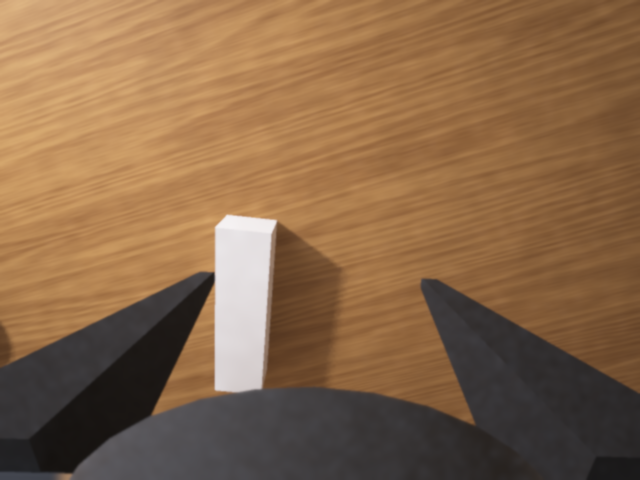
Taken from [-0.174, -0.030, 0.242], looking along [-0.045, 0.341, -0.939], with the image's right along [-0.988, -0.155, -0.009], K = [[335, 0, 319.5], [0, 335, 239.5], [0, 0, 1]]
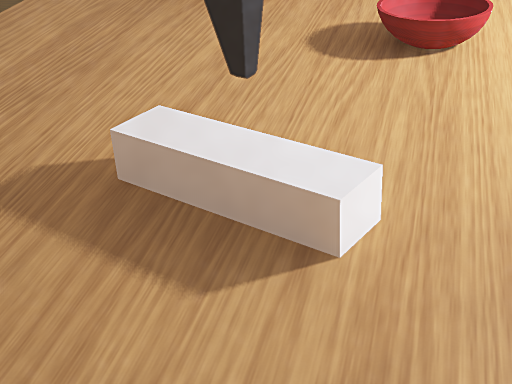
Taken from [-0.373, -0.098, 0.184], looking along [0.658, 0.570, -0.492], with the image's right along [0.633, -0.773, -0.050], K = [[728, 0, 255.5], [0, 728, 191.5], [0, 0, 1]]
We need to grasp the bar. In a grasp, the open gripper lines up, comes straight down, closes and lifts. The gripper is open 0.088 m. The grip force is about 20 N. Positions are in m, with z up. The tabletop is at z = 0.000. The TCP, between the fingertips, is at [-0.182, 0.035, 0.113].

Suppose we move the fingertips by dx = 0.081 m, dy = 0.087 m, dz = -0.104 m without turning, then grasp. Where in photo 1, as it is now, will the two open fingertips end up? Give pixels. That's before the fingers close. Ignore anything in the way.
[147, 300] and [257, 304]

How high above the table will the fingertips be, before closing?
0.009 m

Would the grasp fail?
Yes

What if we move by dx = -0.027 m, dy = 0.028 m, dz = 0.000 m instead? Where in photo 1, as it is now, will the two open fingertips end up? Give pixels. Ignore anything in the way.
[270, 338] and [461, 344]

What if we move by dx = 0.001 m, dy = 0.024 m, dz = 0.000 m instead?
[209, 323] and [404, 329]

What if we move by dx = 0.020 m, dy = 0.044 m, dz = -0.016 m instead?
[182, 332] and [353, 337]

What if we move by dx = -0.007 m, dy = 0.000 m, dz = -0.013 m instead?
[239, 265] and [428, 271]
